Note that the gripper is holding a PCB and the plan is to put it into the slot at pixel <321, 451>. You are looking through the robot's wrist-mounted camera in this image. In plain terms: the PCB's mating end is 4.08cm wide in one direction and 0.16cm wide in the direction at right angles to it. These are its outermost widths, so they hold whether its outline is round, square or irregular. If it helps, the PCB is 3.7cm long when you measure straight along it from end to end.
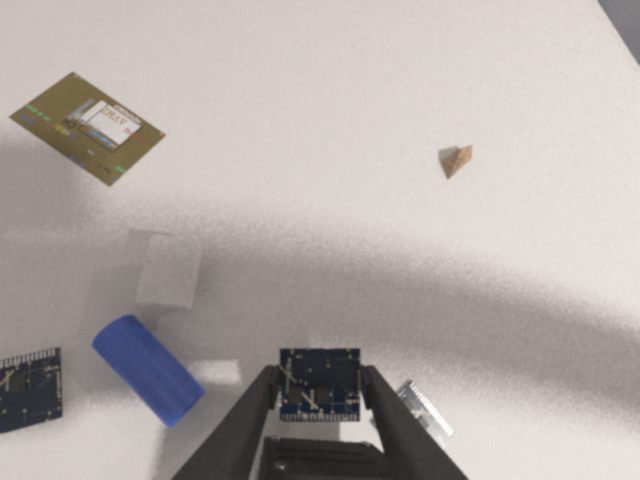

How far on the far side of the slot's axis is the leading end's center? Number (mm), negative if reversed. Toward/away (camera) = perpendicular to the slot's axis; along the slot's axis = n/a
8.1
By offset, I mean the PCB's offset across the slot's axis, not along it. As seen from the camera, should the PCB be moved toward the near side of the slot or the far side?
near
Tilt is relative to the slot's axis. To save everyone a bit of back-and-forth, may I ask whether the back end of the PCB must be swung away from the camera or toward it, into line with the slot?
Away
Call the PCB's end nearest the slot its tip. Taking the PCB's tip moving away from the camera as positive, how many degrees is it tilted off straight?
19.9°
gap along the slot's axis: 11.0 mm
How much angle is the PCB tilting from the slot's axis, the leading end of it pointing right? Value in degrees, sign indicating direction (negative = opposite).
4.5
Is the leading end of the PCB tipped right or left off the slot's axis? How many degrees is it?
right, 4.5 deg
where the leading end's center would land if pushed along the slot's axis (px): (317, 446)
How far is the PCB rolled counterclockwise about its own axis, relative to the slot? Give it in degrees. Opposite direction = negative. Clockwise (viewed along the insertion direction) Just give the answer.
-9.1
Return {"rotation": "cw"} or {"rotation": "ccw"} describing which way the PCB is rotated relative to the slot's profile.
{"rotation": "cw"}
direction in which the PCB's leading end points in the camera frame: [0.00, 1.00, 0.00]
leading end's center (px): (320, 421)
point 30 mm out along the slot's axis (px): (326, 382)
